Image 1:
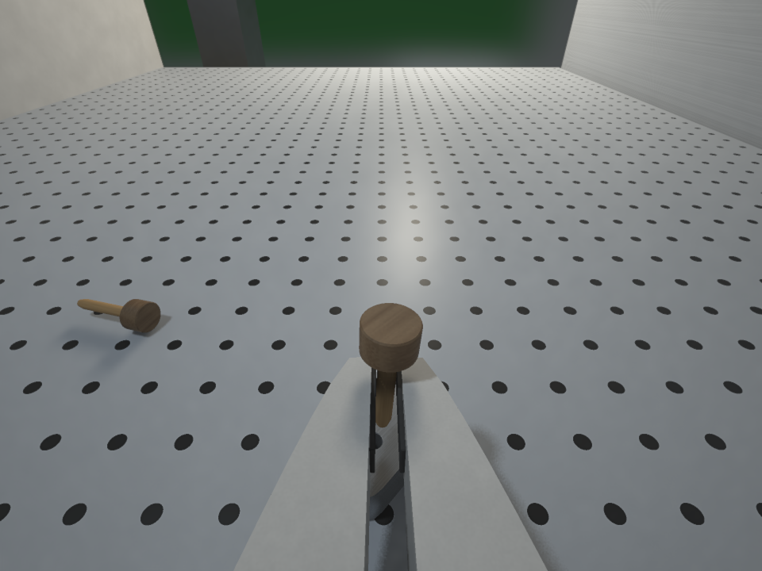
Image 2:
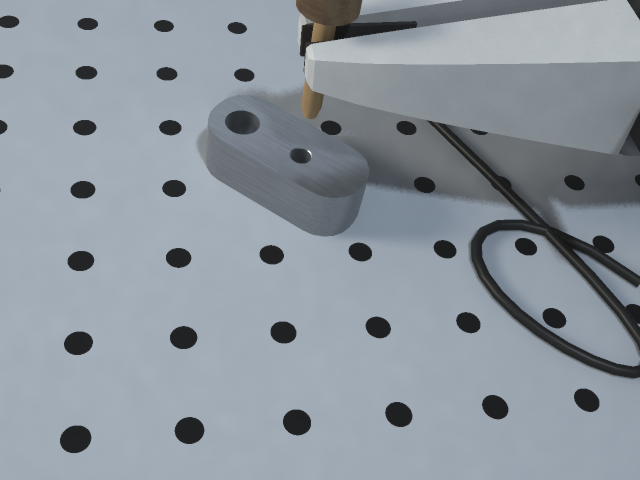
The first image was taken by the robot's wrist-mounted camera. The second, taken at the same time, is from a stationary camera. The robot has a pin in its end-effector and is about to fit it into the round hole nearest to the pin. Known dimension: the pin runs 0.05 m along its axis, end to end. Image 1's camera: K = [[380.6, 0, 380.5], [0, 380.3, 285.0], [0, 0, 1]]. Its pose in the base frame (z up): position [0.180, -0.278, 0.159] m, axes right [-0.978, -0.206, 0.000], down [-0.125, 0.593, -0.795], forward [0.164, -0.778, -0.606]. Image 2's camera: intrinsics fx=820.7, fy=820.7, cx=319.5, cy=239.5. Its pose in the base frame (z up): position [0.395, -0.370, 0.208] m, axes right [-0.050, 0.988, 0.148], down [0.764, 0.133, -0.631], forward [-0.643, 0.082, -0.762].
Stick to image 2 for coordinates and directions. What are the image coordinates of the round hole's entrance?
(300, 155)
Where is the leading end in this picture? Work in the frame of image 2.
(310, 114)
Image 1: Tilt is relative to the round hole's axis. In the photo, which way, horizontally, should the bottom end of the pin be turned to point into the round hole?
Right
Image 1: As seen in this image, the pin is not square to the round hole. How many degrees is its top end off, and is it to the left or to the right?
3 degrees, to the right
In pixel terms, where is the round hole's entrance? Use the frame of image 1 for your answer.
(373, 440)
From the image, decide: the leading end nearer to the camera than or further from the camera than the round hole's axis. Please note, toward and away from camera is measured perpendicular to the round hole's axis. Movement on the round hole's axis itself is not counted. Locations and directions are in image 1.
nearer
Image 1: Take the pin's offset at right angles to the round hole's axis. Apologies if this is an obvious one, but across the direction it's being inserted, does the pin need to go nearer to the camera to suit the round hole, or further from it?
further
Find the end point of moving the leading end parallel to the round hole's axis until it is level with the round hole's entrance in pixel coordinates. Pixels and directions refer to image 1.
(382, 444)
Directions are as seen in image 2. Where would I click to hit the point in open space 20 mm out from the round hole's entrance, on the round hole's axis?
(309, 109)
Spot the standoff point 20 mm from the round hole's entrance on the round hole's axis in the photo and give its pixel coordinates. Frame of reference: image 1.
(373, 410)
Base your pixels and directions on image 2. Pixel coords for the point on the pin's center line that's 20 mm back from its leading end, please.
(318, 62)
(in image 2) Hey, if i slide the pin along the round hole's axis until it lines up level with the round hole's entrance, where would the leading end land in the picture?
(303, 148)
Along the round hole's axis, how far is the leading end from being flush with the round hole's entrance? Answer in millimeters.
15.0 mm
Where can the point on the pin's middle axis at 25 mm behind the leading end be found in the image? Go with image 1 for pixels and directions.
(386, 378)
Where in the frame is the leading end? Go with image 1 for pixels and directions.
(382, 422)
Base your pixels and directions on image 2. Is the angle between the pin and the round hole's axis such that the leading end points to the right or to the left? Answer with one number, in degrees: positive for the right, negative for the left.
1
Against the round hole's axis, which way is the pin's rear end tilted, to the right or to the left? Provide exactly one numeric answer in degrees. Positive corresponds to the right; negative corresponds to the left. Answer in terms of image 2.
-1
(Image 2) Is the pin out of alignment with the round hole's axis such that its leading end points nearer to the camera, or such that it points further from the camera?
nearer
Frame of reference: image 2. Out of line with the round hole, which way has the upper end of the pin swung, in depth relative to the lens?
Away from the lens
